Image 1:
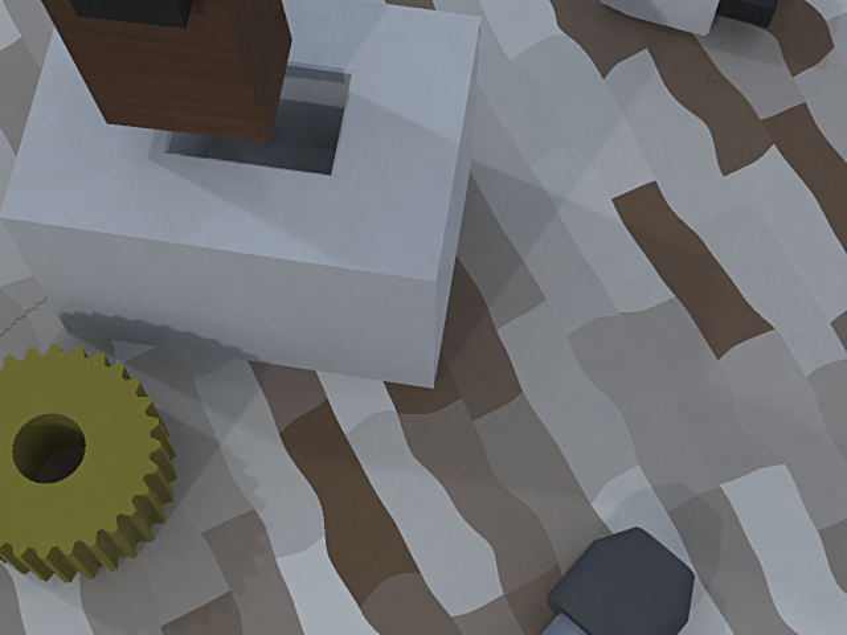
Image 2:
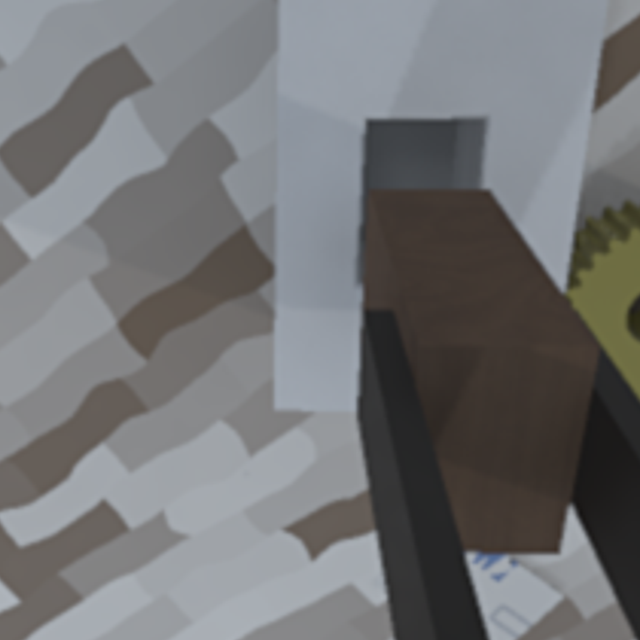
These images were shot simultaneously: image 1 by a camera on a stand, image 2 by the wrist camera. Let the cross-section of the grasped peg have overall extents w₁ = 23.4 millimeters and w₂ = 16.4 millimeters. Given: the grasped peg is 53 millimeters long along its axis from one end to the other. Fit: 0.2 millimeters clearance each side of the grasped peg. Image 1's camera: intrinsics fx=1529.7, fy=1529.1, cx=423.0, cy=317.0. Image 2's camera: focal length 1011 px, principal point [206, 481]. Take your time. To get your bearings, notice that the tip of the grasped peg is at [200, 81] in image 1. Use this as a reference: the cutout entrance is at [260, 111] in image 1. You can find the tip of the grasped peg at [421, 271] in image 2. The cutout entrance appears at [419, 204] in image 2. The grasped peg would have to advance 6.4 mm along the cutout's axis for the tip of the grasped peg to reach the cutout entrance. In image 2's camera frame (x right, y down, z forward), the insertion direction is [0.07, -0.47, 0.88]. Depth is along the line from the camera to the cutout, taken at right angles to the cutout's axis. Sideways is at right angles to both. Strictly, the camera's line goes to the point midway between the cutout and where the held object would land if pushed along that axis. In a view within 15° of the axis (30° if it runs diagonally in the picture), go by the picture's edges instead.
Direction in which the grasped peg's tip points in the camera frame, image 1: [0.06, 0.36, 0.93]
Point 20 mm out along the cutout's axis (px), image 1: [245, 36]
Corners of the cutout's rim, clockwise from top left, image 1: [192, 50], [351, 72], [330, 173], [167, 150]
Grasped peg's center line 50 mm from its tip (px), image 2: [487, 439]
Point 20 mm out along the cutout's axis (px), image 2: [437, 240]

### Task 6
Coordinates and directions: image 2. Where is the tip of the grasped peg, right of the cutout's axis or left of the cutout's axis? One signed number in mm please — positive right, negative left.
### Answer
-3
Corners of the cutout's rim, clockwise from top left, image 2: [365, 119], [487, 118], [470, 284], [357, 284]
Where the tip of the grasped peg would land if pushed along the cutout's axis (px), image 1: [206, 104]
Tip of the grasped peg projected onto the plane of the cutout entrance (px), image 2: [416, 258]

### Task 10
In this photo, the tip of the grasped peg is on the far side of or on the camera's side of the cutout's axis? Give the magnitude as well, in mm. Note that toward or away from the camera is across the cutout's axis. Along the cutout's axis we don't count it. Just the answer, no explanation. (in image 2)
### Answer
Far side, 7 mm

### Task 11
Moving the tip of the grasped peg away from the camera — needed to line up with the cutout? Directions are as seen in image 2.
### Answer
No

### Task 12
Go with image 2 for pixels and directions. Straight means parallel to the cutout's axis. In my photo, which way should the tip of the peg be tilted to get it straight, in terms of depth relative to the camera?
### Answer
Away from the camera

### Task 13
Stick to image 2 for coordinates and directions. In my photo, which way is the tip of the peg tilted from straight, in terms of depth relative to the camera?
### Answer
Toward the camera
